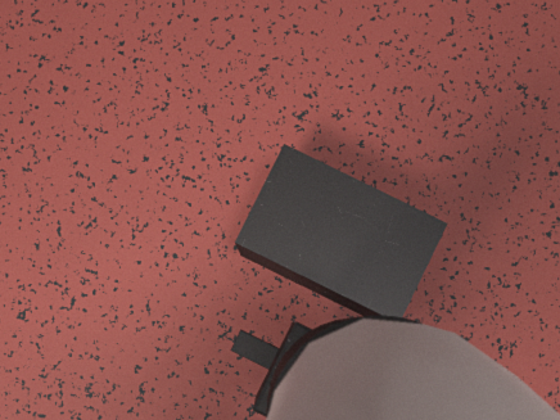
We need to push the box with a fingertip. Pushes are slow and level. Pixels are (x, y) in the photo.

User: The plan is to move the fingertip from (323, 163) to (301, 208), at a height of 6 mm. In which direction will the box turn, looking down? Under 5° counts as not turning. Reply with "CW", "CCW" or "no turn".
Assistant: CCW
